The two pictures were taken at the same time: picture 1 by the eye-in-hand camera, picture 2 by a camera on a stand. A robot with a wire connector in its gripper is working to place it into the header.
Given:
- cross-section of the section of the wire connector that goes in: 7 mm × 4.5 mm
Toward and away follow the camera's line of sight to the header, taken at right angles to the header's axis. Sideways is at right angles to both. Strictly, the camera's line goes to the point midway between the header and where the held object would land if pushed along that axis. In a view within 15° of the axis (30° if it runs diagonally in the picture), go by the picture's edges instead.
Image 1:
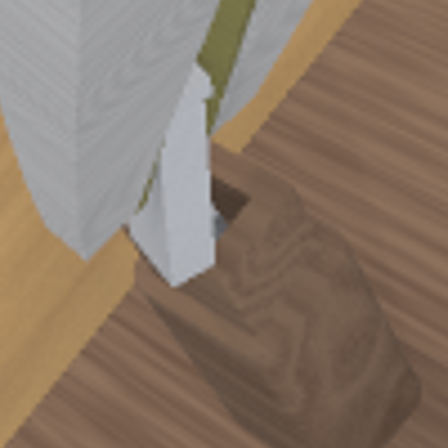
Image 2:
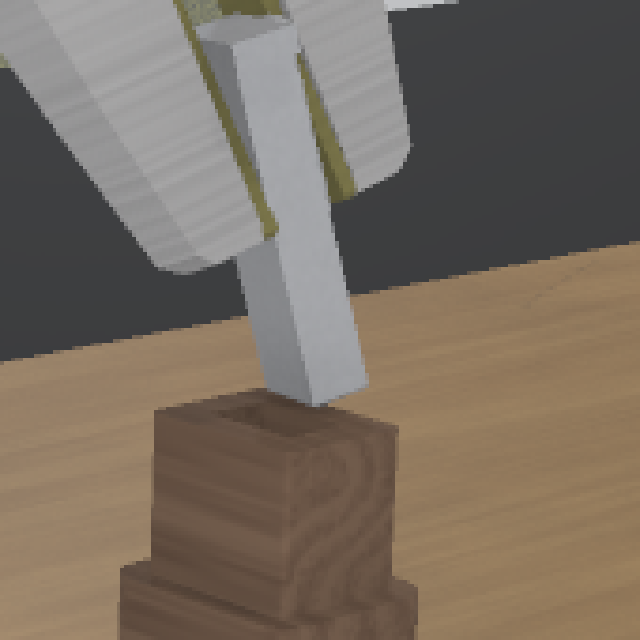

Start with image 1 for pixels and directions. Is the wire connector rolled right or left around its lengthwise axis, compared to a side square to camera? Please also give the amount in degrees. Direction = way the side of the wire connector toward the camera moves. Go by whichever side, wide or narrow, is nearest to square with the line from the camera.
right, 29 deg

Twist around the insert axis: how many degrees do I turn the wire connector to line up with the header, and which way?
16°, counterclockwise

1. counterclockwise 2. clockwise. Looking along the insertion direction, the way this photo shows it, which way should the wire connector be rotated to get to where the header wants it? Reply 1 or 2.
1

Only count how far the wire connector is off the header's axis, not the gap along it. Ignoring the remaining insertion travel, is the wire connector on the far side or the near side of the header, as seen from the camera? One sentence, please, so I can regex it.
It is on the near side.

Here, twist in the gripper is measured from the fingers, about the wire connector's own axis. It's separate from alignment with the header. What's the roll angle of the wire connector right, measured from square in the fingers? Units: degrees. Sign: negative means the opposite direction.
-17

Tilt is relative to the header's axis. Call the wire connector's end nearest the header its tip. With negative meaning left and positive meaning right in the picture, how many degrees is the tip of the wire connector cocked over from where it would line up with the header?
-15°

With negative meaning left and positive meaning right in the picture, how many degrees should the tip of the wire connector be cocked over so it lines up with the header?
15°
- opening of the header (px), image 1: [201, 201]
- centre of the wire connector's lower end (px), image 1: [172, 250]
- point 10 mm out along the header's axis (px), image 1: [166, 145]
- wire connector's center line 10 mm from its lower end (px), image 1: [165, 185]
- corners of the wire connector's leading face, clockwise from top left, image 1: [130, 236], [171, 213], [215, 265], [173, 289]
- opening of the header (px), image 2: [276, 419]
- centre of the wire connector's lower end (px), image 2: [318, 390]
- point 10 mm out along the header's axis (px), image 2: [282, 278]
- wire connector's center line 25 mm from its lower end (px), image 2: [239, 52]
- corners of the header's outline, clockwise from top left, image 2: [209, 413], [263, 401], [343, 425], [289, 437]
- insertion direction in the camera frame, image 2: [-0.04, 0.97, 0.24]
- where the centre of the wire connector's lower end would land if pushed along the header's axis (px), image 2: [317, 402]
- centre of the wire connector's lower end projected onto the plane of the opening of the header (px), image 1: [175, 255]

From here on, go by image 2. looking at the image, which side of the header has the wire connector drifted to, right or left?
right

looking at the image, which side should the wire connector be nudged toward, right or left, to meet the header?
left

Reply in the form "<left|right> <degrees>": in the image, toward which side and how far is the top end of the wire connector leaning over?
left 15
